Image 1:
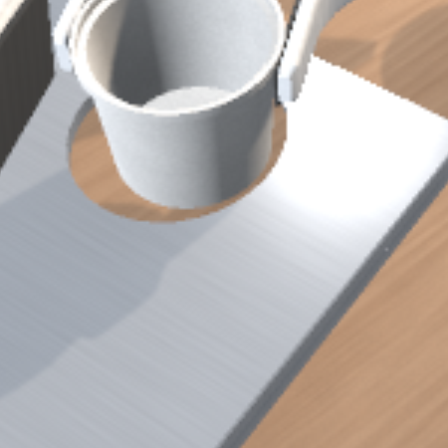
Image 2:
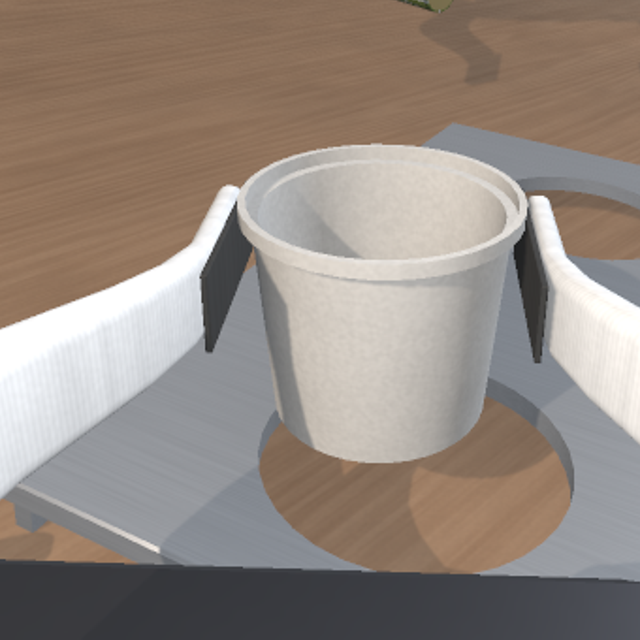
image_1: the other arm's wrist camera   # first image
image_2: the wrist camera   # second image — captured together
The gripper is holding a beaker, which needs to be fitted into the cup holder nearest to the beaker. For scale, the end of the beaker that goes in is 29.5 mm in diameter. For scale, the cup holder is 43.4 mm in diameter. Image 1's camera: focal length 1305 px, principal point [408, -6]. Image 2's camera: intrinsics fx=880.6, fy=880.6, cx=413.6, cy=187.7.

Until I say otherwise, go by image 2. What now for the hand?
Tilt the beaker's upper end 3 degrees to the right, pivoting on its lower end. Move the beaker 0.60 cm to the right and 0.62 cm toward the viewer. Then guide it straight in.
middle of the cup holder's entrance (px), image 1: [178, 131]
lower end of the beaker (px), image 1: [193, 144]
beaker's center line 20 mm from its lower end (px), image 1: [183, 74]
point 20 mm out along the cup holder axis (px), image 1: [161, 62]
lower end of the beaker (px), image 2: [380, 392]
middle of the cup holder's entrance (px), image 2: [417, 451]
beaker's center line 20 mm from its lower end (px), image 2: [382, 268]
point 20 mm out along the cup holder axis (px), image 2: [430, 327]
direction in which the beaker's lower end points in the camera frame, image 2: [-0.03, 0.92, 0.40]
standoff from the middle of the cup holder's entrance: 0.46 cm
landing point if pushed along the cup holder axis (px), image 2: [377, 418]
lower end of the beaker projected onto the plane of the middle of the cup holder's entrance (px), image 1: [197, 160]

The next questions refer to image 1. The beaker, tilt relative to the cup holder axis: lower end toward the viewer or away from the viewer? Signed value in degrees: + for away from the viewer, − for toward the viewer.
1
